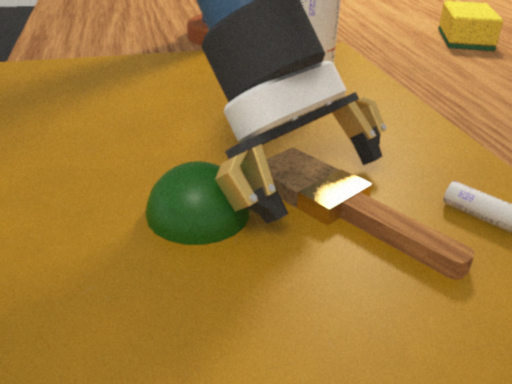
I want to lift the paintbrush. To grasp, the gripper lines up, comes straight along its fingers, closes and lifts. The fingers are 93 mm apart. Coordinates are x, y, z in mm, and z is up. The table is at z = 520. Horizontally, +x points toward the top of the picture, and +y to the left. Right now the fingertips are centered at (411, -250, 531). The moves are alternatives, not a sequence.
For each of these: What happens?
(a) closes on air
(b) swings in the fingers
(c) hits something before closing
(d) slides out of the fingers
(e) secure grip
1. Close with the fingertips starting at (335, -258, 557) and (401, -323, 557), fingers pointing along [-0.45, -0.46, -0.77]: a
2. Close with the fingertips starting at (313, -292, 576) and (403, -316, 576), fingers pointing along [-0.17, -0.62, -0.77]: a
